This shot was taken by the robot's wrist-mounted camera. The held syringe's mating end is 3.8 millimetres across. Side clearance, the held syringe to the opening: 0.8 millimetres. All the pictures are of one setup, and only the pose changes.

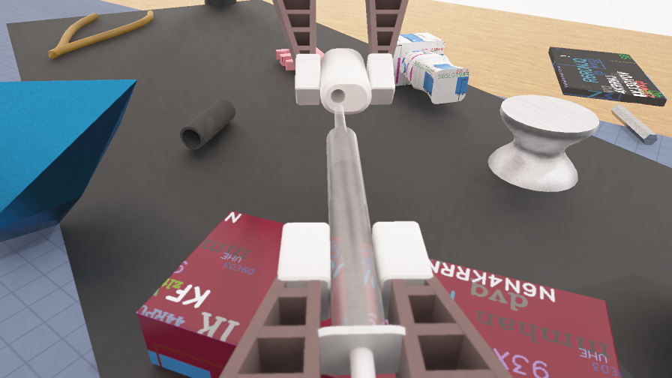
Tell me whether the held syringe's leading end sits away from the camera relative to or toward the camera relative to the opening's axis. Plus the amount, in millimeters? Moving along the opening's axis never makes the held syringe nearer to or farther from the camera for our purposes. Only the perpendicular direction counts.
Toward, 0.1 mm
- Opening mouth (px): (338, 96)

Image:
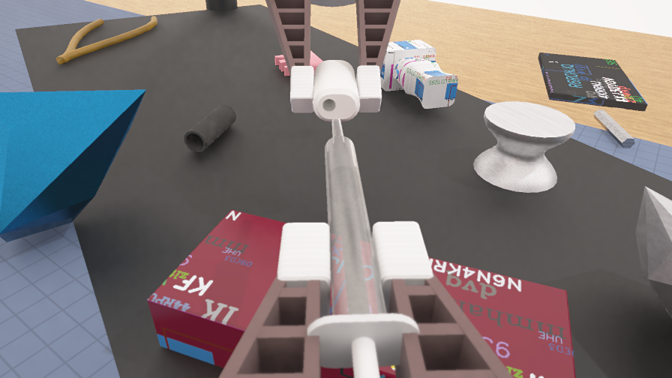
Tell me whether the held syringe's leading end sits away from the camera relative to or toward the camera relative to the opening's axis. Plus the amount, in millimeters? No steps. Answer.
Toward, 4.2 mm
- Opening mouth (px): (329, 105)
